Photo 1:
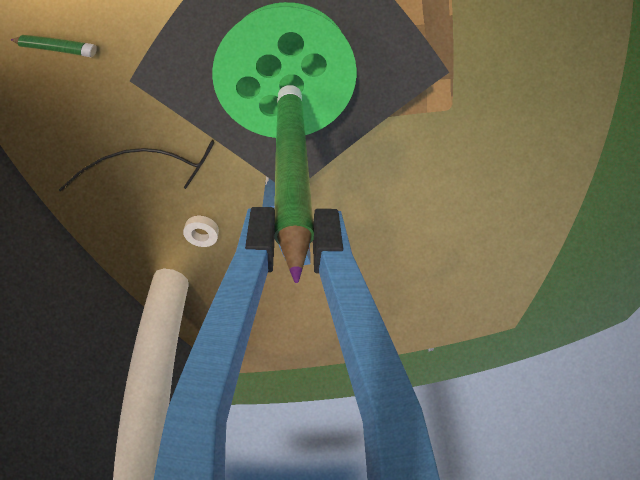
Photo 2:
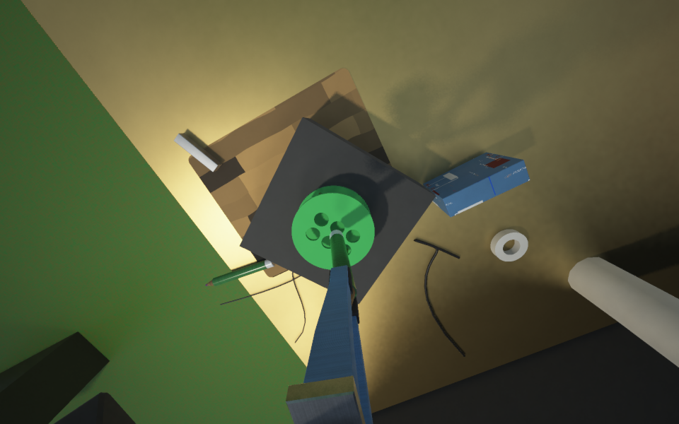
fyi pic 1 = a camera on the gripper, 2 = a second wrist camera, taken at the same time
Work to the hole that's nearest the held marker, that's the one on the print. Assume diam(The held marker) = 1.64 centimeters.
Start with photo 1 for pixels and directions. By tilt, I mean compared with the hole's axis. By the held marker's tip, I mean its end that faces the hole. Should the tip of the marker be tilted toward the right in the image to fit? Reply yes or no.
yes

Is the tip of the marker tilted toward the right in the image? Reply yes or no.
no
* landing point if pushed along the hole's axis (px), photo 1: [290, 84]
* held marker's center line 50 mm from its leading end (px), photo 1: [290, 134]

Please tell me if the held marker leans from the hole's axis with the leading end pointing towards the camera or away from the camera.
towards

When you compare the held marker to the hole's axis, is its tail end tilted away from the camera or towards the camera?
away
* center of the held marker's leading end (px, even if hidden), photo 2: [336, 235]
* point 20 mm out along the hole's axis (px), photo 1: [290, 95]
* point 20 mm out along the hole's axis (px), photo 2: [337, 234]
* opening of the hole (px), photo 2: [337, 228]
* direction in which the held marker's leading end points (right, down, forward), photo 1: [-0.08, -0.80, 0.59]
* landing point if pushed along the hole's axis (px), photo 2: [336, 228]
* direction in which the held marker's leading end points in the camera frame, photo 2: [-0.07, -0.26, 0.96]

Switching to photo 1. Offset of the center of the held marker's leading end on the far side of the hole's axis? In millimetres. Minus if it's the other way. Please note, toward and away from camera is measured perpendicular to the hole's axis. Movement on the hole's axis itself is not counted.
-1.1
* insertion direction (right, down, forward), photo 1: [-0.04, -0.74, 0.67]
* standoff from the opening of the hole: 22.8 mm
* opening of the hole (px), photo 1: [291, 85]
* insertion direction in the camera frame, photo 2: [0.01, -0.32, 0.95]
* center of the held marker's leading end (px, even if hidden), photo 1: [289, 95]
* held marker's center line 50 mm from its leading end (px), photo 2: [339, 252]
